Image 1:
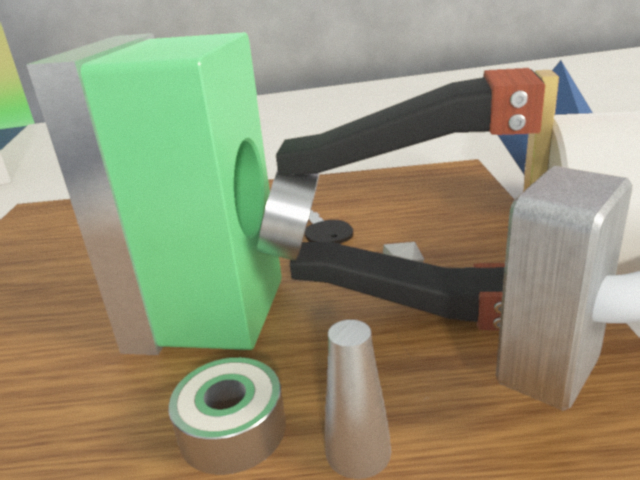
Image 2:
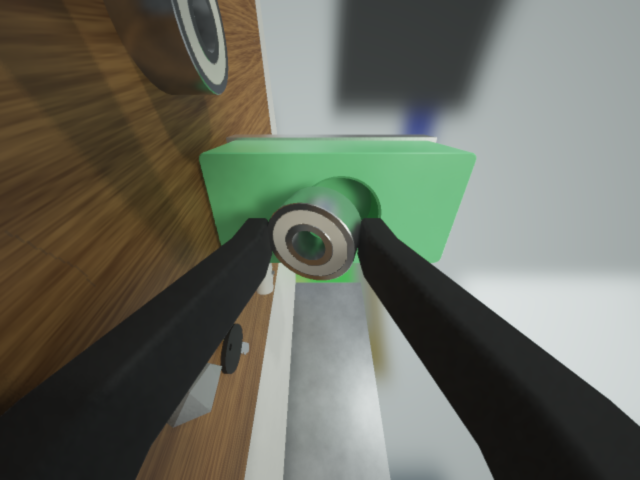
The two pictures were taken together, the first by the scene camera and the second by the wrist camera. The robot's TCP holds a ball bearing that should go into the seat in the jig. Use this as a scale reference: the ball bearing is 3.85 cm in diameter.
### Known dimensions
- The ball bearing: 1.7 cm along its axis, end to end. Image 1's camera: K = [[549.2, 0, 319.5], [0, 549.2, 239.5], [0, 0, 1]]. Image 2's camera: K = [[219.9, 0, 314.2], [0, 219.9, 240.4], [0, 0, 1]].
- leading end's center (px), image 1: [268, 207]
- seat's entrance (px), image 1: [250, 188]
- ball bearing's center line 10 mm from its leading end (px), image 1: [291, 213]
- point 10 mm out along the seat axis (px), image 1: [273, 188]
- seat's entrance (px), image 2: [338, 218]
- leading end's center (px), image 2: [321, 225]
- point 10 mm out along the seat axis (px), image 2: [341, 227]
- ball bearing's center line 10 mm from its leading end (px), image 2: [313, 237]
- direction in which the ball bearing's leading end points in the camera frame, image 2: [0.33, -0.55, 0.77]
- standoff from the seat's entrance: 7 mm
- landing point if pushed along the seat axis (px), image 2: [320, 219]
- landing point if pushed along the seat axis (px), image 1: [253, 207]

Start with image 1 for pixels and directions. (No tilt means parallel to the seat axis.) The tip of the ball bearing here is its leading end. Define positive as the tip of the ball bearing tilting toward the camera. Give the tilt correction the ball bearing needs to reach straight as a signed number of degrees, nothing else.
-12

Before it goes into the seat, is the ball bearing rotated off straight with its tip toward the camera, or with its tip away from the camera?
It's rotated with its tip toward the camera.

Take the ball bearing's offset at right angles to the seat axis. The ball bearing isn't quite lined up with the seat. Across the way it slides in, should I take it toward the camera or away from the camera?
toward

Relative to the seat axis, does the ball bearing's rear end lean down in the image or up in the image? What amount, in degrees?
16 deg down

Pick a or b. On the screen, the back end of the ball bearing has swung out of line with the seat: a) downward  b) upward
a

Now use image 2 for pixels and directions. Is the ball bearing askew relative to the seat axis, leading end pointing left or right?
right

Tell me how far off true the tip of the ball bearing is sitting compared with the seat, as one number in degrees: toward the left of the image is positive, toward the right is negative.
-20°
